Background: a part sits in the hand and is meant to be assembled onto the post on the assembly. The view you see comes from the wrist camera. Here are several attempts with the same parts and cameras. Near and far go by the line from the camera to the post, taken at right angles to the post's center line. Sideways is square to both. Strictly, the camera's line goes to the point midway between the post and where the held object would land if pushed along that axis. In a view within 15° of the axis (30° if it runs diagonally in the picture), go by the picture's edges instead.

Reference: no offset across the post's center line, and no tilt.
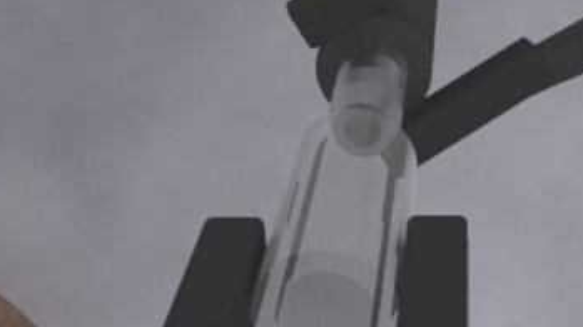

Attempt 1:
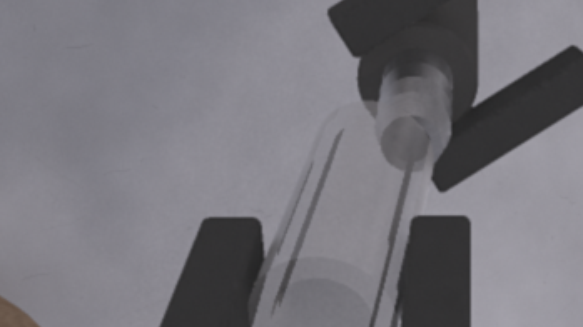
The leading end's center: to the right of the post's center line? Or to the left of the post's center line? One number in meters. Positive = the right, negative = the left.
-0.005

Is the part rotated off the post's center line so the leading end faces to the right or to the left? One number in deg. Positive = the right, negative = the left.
4

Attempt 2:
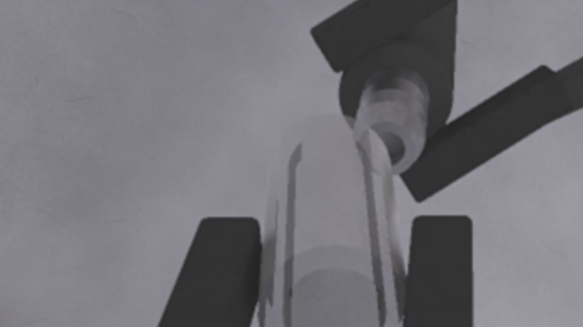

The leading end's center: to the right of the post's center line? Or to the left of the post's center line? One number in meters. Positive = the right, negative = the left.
-0.007

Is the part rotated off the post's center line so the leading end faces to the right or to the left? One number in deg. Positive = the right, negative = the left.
-7

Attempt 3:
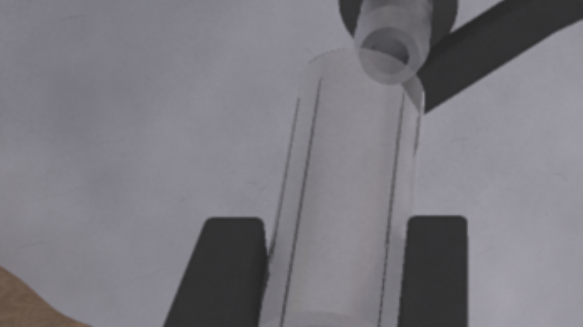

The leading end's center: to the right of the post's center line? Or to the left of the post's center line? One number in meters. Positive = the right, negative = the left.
-0.003

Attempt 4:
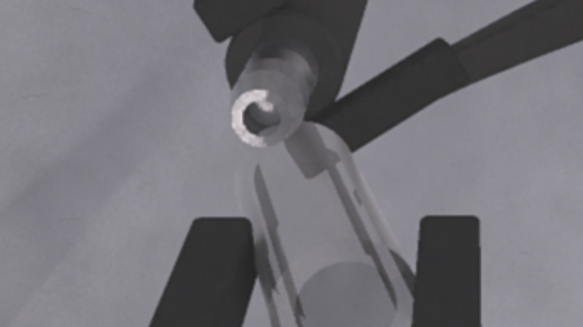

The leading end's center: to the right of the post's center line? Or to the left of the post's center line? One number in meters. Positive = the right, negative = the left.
0.007

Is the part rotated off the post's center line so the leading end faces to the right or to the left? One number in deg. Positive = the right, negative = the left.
-14

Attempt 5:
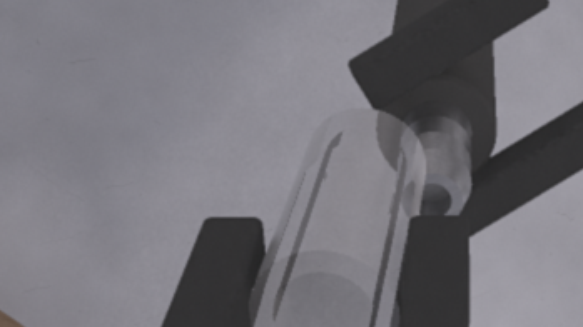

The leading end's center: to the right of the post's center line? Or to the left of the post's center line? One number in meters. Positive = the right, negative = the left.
-0.009

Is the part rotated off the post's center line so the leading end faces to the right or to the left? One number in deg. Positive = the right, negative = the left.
2

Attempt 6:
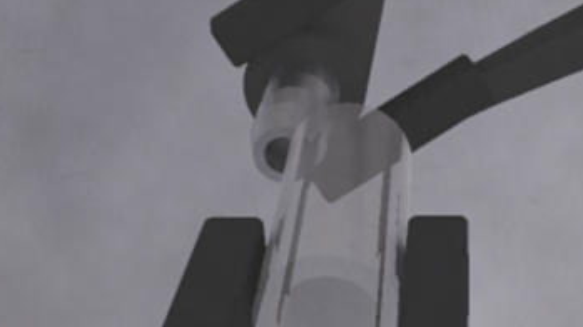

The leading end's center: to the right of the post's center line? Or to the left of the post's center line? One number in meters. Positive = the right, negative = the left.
0.008

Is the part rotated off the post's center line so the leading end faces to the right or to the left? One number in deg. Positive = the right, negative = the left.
-2

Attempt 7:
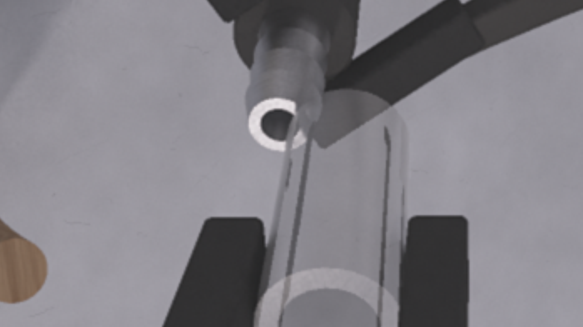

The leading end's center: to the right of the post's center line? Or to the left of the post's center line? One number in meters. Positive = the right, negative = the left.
0.009

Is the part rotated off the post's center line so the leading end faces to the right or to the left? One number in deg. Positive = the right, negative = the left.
0
